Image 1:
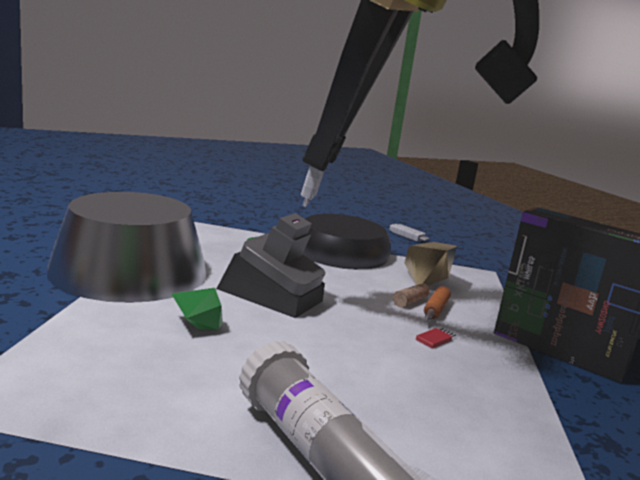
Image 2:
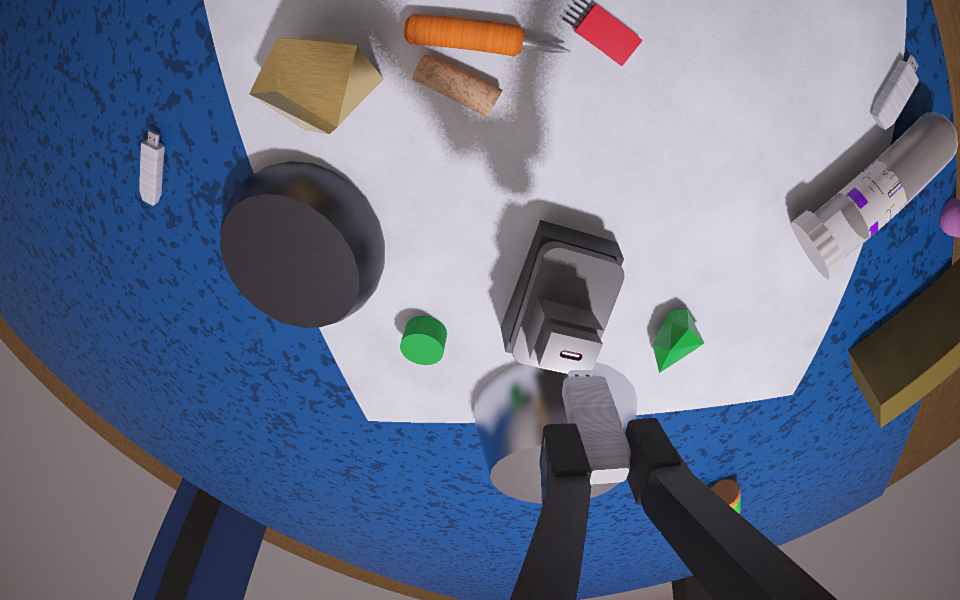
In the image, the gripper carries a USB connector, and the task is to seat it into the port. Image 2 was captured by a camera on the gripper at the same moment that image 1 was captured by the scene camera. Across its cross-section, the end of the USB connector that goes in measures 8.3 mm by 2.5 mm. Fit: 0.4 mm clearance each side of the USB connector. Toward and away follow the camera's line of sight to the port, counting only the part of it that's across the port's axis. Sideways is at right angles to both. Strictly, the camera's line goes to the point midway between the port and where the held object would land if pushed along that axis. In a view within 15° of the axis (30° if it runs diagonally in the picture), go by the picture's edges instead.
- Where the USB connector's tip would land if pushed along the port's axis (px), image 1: [297, 222]
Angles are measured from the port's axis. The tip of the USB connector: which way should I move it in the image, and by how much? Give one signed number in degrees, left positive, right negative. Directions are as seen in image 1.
5°
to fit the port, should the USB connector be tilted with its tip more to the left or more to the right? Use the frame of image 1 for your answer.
left
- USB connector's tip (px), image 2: [579, 372]
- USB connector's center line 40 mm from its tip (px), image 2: [605, 463]
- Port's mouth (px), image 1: [296, 221]
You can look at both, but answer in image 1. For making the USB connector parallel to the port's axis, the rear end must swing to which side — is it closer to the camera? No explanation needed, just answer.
Yes
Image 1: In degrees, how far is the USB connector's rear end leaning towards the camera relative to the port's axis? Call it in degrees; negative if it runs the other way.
-2
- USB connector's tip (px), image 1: [305, 204]
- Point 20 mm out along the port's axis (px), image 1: [306, 196]
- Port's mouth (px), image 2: [571, 355]
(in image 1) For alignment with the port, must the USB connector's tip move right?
No
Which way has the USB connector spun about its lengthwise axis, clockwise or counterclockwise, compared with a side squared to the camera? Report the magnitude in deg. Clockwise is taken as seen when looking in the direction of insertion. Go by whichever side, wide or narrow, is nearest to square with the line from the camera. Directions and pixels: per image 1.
Unclear from this view: probably between 32 degrees clockwise and 7 degrees counterclockwise. I'd look again from closer, or from another side.
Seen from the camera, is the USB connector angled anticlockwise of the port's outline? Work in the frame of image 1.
Yes
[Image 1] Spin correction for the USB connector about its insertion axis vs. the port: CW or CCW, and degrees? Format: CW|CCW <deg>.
CW 14
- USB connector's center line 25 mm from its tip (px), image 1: [316, 170]
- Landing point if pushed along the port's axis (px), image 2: [571, 352]
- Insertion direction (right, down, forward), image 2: [0.00, -0.37, 0.93]
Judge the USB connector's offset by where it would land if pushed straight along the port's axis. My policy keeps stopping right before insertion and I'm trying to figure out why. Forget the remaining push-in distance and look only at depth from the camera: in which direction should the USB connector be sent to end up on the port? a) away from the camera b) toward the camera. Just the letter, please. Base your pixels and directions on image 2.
a
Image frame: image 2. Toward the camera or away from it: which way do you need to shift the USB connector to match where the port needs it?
Away
